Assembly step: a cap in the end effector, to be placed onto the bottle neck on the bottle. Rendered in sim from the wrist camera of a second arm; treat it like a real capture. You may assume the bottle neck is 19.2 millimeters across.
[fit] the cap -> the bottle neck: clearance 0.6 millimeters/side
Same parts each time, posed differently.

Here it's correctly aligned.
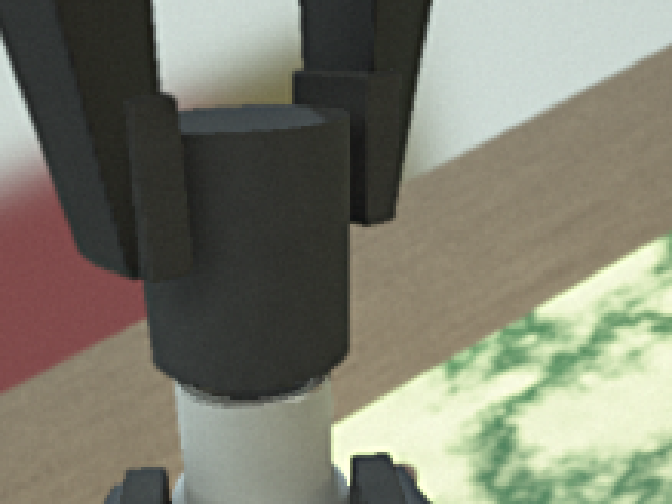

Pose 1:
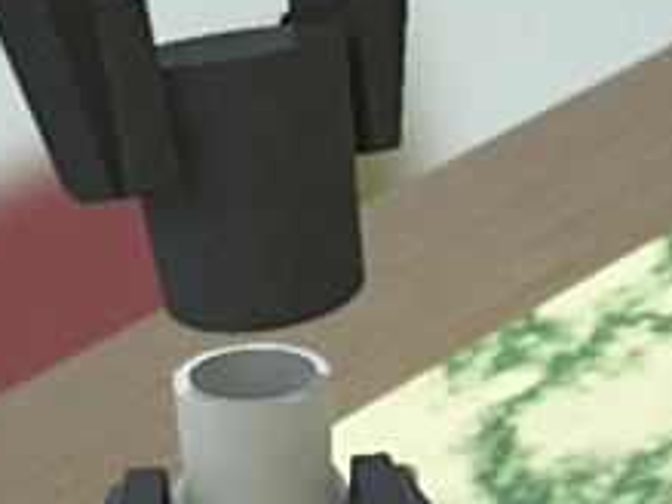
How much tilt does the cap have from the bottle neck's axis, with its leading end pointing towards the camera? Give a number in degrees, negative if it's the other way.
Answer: -4
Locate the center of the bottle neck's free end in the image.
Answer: (252, 372)
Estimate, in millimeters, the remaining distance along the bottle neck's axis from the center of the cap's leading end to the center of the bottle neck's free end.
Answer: 9.6 mm

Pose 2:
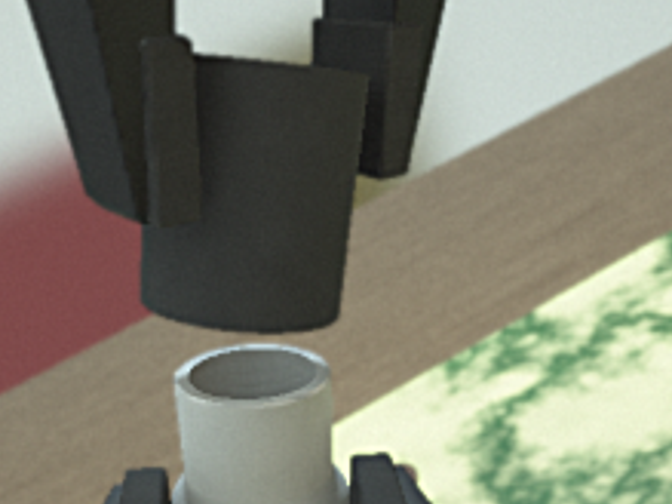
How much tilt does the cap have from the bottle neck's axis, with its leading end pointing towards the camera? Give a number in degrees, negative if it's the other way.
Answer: 5
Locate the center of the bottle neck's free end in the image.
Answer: (252, 372)
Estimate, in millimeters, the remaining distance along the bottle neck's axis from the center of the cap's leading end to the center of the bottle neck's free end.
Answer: 7.7 mm

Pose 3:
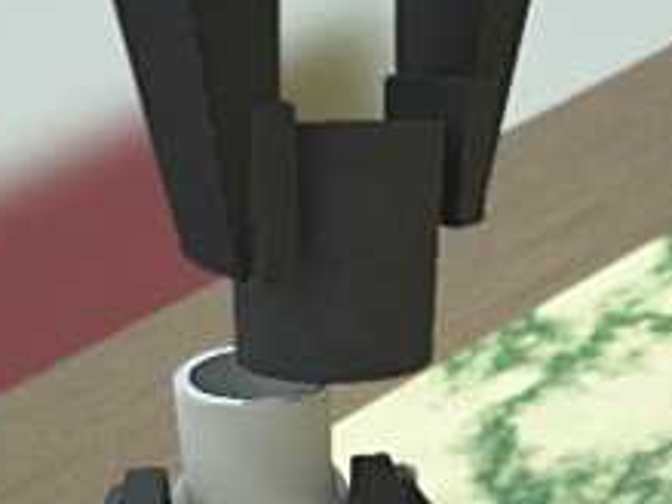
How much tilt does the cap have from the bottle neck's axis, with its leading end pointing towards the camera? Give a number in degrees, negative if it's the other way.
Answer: 8
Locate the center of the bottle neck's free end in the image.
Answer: (252, 372)
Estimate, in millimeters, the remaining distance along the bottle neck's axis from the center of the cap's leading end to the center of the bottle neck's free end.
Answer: 1.7 mm

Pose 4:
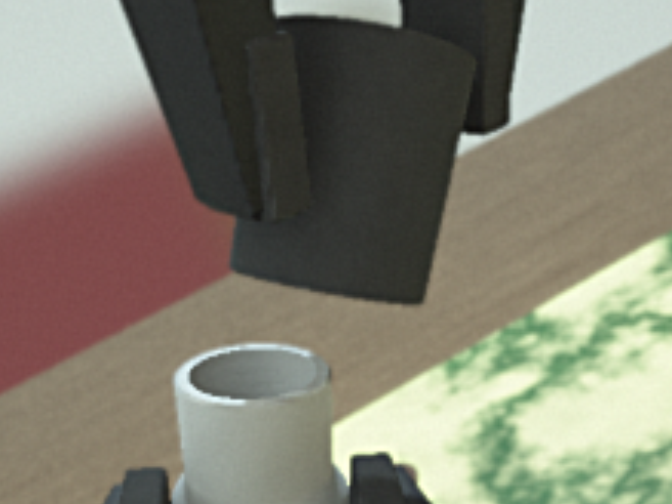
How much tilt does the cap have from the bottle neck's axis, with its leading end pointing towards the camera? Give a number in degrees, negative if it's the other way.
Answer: 12
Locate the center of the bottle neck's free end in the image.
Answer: (252, 372)
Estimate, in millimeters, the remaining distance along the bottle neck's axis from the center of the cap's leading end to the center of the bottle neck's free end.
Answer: 9.4 mm

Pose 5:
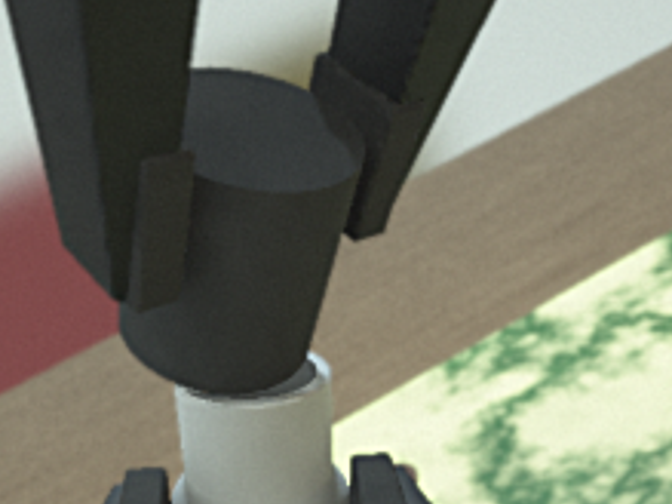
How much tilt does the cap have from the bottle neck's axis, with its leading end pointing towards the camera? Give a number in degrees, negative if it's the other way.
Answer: -21
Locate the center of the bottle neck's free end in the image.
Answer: (252, 372)
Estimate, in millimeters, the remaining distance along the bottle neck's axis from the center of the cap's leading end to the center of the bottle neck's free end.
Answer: 4.7 mm

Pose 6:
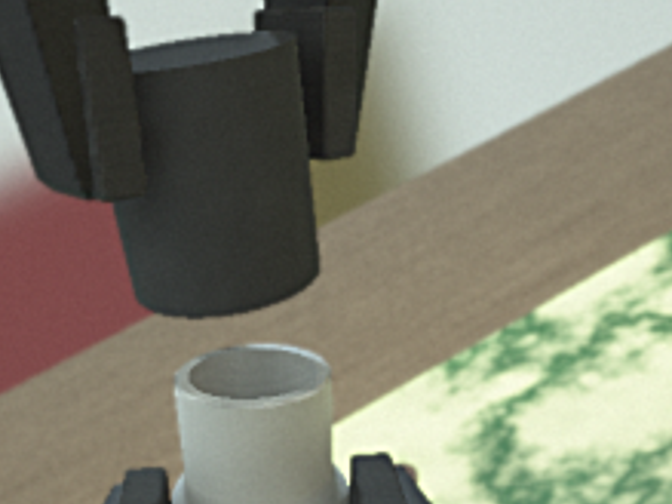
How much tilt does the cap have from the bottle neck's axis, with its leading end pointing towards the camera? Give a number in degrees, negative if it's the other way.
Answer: -4
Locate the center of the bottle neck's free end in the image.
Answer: (252, 372)
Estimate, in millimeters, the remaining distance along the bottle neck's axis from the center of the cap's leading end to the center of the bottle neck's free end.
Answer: 8.9 mm

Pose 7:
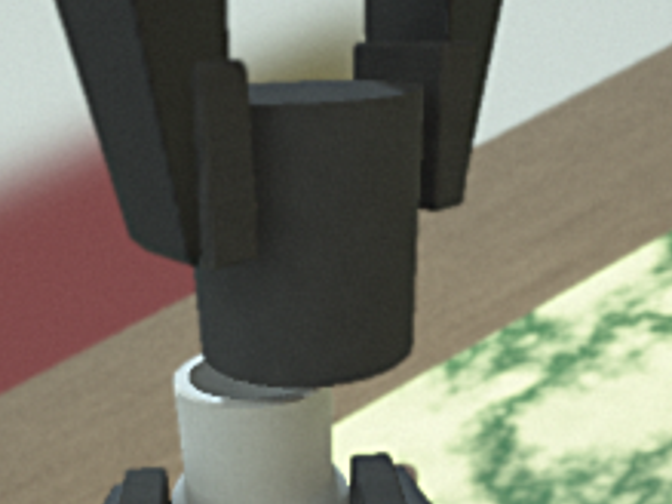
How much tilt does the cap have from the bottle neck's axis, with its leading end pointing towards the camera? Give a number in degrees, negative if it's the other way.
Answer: 0
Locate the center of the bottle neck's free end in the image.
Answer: (252, 372)
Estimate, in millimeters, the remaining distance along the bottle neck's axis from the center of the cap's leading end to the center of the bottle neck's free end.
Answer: 5.5 mm
